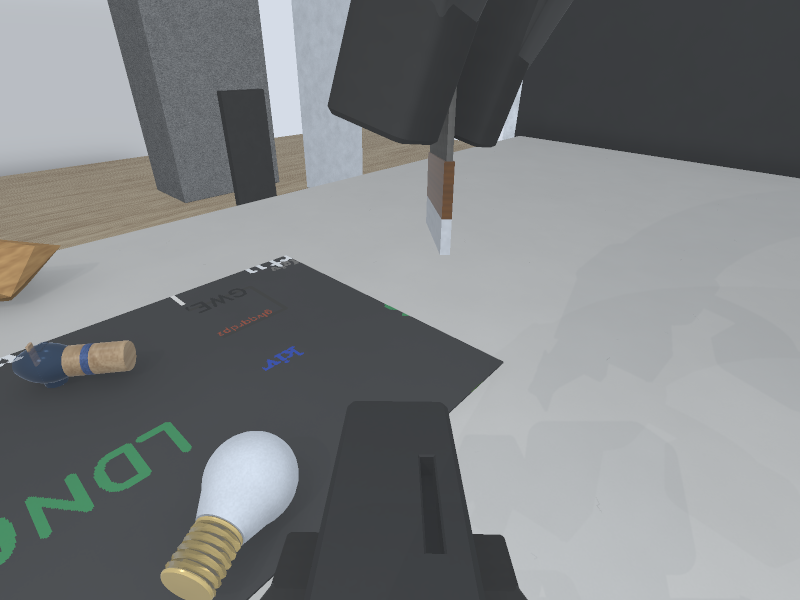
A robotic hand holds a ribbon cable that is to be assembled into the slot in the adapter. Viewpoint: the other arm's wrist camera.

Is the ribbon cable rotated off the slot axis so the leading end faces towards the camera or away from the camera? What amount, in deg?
Away, 5°
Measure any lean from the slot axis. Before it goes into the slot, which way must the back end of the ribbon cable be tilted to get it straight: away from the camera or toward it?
The back end must be tilted 5° away from the camera.
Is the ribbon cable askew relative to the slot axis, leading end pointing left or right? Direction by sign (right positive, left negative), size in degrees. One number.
0
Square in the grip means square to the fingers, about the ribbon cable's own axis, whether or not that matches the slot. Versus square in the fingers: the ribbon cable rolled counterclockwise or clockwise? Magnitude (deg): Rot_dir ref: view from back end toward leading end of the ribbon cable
Counterclockwise, 30°
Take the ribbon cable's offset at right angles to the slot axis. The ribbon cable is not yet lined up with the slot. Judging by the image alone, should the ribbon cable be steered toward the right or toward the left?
Toward the right
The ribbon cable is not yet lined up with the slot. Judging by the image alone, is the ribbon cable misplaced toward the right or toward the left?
Toward the left
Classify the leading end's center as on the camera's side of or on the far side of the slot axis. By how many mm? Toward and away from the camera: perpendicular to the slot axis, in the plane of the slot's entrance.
Far side, 4 mm
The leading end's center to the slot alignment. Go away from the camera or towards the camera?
Towards
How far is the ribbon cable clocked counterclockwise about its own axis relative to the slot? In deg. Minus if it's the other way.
2
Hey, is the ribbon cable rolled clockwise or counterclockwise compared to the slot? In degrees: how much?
Counterclockwise, 2°
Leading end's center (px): [436, 236]
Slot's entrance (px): [430, 496]
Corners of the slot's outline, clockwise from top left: [419, 455], [433, 455], [444, 552], [426, 551]
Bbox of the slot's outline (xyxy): [419, 455, 444, 552]
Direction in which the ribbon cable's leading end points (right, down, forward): [-0.01, 0.93, 0.37]
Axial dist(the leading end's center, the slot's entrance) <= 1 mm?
No
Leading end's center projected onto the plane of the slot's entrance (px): [427, 476]
